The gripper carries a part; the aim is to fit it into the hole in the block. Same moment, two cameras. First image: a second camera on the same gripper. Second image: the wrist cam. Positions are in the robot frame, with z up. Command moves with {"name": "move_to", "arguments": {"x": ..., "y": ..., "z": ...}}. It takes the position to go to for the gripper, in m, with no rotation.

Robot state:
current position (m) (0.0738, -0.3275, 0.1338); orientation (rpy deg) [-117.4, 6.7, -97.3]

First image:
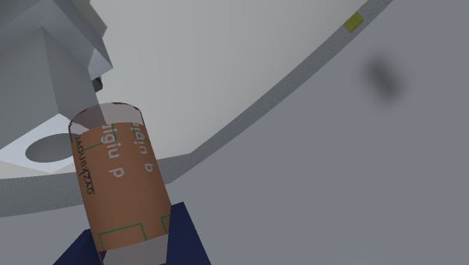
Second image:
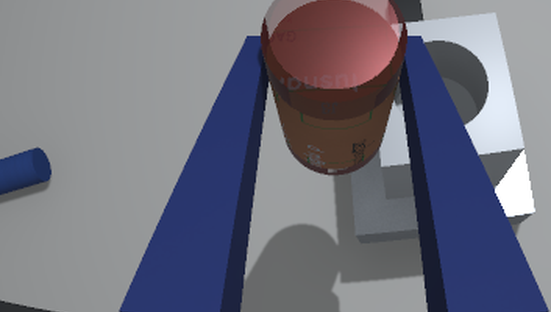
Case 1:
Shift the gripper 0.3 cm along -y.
{"name": "move_to", "arguments": {"x": 0.0738, "y": -0.3305, "z": 0.1338}}
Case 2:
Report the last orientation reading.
[-117.4, 6.7, -97.3]
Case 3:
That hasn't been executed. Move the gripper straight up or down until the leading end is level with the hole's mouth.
{"name": "move_to", "arguments": {"x": 0.0738, "y": -0.3275, "z": 0.1282}}
